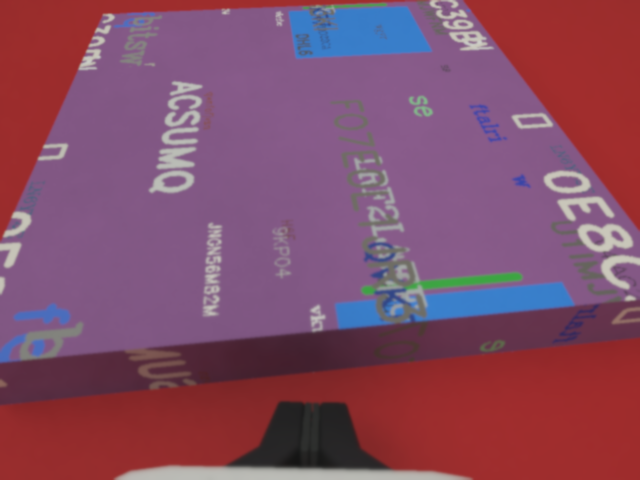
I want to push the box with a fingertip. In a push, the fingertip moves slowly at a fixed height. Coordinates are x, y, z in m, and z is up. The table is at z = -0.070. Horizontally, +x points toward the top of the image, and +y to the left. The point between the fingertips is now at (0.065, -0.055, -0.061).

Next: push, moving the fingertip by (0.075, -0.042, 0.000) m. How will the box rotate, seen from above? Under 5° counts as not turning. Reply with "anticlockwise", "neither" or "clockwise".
anticlockwise

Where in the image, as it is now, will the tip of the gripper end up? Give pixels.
(421, 224)

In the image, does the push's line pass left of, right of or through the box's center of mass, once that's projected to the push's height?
Right of it
